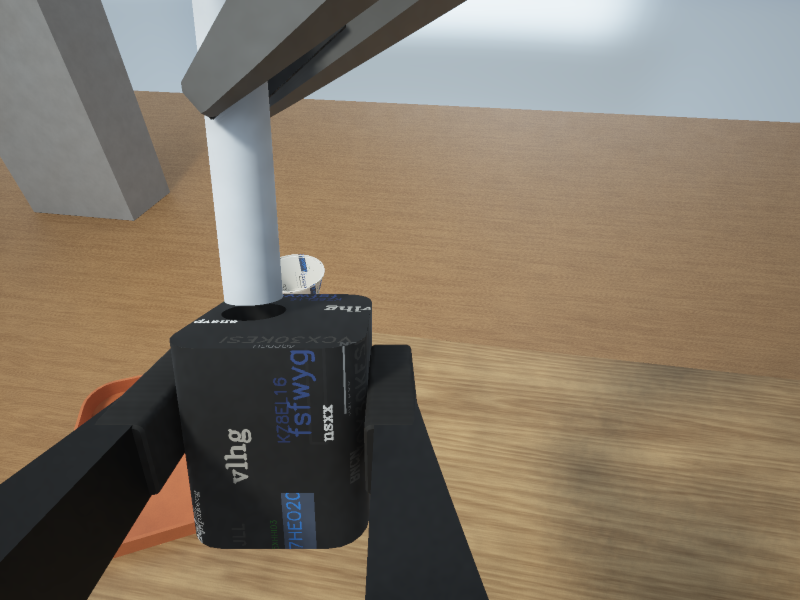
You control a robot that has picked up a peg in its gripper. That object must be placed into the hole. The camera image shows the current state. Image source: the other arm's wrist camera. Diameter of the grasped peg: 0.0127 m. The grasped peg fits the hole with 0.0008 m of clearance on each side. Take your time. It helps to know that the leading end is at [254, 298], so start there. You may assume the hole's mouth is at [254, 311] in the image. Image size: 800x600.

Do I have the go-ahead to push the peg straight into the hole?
Yes. It's lined up and straight, so slide it straight in.
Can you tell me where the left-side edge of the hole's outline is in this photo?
[221, 314]
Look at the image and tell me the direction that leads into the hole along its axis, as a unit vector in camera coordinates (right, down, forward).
[0.00, 0.97, 0.25]
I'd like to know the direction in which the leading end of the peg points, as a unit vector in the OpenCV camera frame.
[0.00, 0.97, 0.25]
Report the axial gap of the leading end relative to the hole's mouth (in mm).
3.1
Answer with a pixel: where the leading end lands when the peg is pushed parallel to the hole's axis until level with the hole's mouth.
[255, 311]
